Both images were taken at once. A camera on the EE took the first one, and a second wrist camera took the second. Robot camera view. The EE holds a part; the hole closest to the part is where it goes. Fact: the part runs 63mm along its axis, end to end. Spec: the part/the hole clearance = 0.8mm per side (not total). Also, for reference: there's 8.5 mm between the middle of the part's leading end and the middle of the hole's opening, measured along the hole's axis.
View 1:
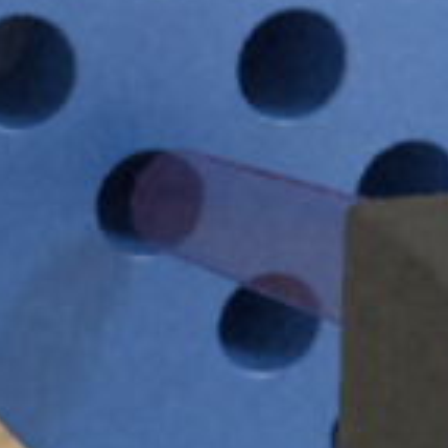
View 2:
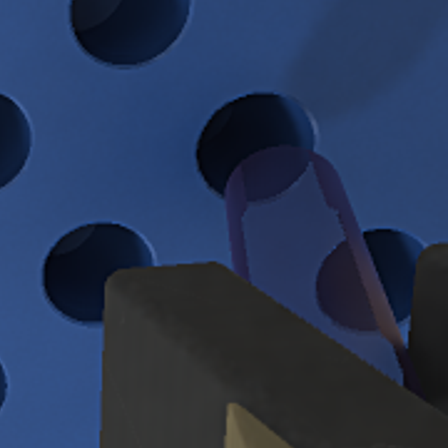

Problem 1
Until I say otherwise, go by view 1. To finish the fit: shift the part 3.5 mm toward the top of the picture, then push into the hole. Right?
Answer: No. That move goes the wrong way. Swing the part's back end 17° left and 4° toward the bottom of the picture, pivoting on its leading end. Shift the part 3.5 mm toward the bottom of the picture. Then slide it straight in.
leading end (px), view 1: (171, 198)
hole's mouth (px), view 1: (150, 204)
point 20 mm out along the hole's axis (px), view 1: (206, 257)
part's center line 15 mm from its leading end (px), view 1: (252, 226)
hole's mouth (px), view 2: (256, 148)
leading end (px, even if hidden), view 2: (282, 193)
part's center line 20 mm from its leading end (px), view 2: (297, 252)
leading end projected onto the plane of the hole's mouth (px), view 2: (255, 175)
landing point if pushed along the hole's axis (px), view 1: (149, 179)
